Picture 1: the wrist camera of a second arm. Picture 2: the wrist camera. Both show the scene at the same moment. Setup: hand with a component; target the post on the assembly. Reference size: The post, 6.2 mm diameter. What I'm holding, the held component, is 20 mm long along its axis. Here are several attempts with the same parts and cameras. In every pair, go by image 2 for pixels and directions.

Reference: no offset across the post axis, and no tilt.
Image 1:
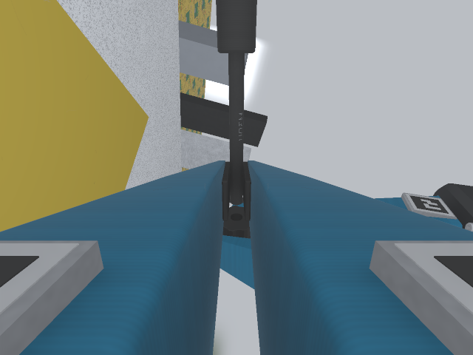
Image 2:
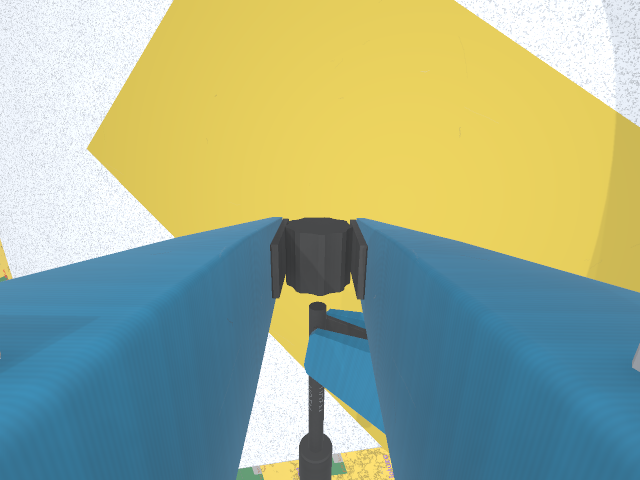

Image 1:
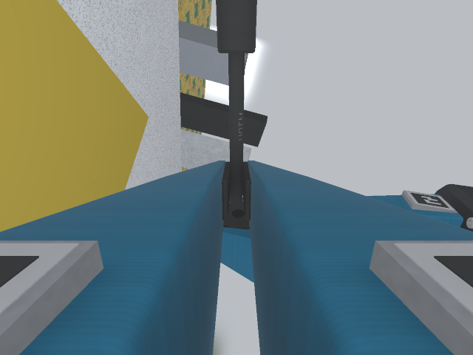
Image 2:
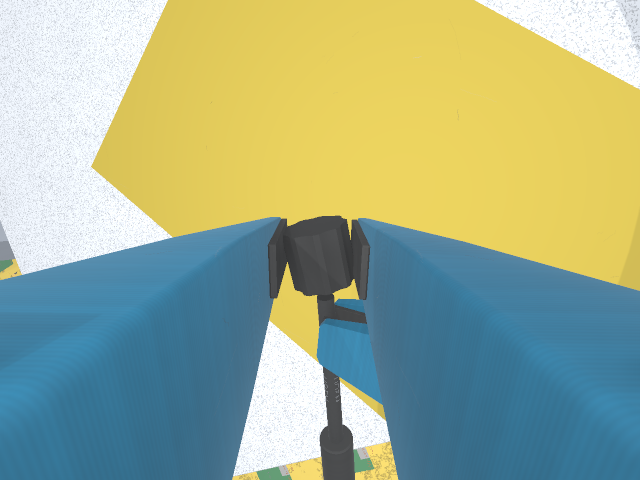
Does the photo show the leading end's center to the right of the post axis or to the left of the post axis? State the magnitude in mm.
0 mm
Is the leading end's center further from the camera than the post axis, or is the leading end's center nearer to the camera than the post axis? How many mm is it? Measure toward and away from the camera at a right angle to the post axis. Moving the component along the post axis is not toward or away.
1 mm nearer
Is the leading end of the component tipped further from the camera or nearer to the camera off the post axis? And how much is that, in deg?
0.1 degrees further
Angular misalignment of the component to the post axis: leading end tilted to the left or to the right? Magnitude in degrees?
7.5 degrees right
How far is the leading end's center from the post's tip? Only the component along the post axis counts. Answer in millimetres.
7 mm

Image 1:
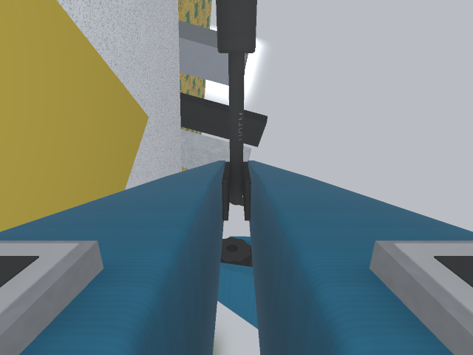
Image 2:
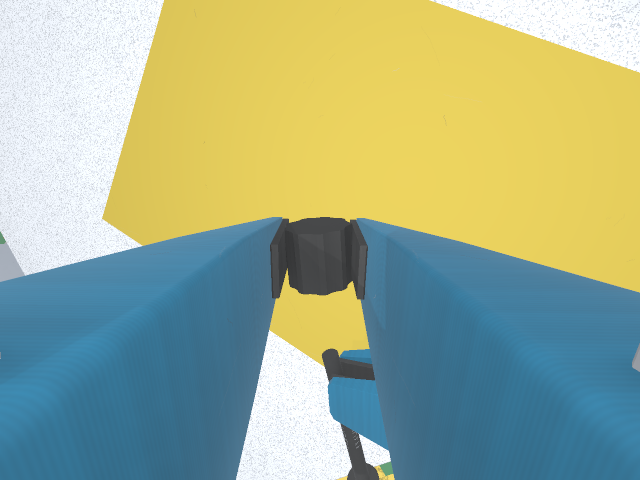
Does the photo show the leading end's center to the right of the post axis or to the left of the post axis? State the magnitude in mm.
4 mm right
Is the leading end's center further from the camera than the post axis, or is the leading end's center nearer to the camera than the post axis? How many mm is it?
1 mm further
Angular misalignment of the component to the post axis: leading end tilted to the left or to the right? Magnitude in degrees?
8.9 degrees left
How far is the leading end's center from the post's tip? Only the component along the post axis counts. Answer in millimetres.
29 mm
